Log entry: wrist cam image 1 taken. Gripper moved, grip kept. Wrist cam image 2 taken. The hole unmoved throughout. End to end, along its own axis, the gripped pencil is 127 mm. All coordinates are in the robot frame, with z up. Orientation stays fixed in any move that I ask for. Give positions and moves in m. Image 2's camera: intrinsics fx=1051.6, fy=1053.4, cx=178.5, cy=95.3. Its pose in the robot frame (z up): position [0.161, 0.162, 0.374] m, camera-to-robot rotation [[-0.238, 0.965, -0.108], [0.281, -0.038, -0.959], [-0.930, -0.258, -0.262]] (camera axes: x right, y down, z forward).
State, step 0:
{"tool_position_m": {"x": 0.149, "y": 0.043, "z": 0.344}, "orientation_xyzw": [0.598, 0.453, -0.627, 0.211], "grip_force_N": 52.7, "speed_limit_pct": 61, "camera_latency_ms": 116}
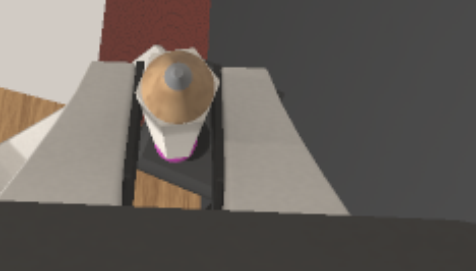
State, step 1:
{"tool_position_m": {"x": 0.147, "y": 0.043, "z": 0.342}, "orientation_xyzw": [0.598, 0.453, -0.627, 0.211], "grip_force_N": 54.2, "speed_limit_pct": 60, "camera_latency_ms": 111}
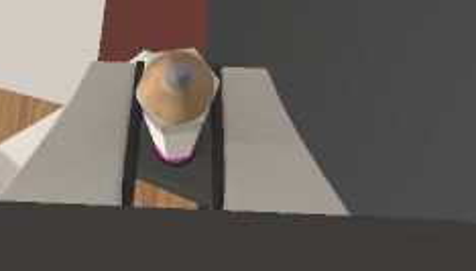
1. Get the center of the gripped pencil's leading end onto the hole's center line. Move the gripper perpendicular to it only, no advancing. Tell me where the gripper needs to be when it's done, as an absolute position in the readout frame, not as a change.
{"x": 0.147, "y": 0.043, "z": 0.342}
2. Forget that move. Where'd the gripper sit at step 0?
{"x": 0.149, "y": 0.043, "z": 0.344}
